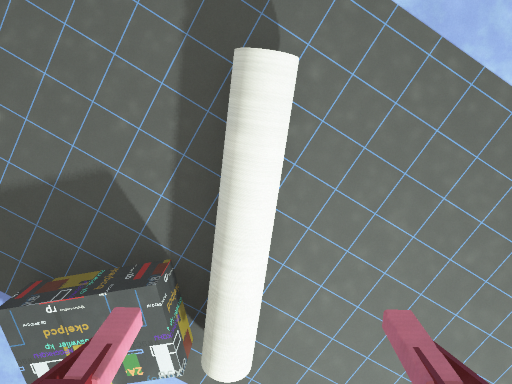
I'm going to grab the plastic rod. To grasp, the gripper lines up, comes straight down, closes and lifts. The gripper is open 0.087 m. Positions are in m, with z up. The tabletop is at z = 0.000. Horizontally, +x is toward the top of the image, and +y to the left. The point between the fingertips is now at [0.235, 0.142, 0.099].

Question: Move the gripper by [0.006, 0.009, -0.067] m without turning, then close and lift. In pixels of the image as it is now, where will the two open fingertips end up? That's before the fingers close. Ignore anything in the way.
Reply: [166, 231] and [323, 232]

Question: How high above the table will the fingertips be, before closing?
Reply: 0.033 m

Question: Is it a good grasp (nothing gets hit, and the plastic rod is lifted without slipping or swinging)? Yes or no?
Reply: No
